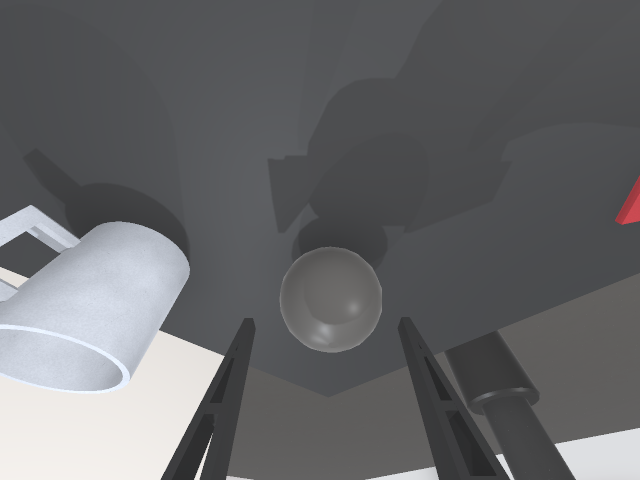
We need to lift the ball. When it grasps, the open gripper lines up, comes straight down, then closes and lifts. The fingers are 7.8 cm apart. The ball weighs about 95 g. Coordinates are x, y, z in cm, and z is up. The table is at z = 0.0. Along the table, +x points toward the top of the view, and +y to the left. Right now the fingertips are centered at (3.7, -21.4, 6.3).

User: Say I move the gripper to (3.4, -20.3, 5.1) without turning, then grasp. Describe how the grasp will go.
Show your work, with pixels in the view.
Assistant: Open fingertips: (240, 308) and (375, 308)
Their height above the table: 5.1 cm
Way in: a finger hits the ball at (375, 318).
Answer: A finger hits the ball on the way in.
